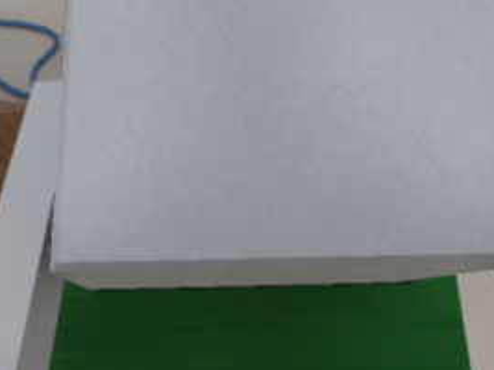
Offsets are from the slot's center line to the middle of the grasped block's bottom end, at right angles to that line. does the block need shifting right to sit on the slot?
yes

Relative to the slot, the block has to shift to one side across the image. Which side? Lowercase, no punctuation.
right

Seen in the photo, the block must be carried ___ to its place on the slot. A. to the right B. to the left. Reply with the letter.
A

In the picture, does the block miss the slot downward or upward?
It misses downward in the picture.

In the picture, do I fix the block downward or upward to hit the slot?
Fix it upward in the picture.

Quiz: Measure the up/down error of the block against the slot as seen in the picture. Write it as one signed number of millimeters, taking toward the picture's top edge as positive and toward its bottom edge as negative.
-1.8 mm
